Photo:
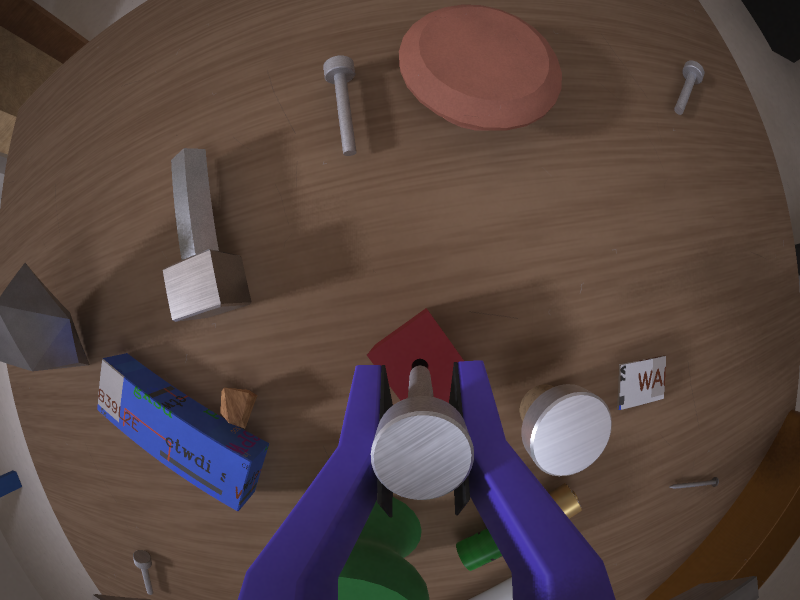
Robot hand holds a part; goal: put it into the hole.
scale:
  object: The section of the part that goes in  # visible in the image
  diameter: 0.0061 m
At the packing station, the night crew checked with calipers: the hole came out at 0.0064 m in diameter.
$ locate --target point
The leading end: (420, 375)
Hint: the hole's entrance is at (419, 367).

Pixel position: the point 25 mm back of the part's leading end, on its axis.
(420, 401)
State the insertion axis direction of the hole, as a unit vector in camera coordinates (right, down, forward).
[0.05, -0.02, 1.00]
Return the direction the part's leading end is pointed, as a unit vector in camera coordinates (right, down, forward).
[0.05, -0.02, 1.00]
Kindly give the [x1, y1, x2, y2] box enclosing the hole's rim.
[411, 358, 428, 375]
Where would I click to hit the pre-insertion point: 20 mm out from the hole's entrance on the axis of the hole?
(420, 380)
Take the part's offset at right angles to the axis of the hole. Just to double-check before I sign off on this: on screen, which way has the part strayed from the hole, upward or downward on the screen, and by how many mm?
Upward, 3 mm
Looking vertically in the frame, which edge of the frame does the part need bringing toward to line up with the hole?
The bottom edge
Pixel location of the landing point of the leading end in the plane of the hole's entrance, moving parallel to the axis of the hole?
(419, 360)
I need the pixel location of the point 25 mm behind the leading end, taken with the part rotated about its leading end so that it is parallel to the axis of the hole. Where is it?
(420, 401)
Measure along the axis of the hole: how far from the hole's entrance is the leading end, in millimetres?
Can't tell exactly from nearly end-on: about 15 to 28 mm. A look from the side would help.
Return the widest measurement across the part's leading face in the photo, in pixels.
20 px
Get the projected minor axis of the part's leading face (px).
20 px
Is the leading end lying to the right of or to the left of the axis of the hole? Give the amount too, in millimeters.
0 mm
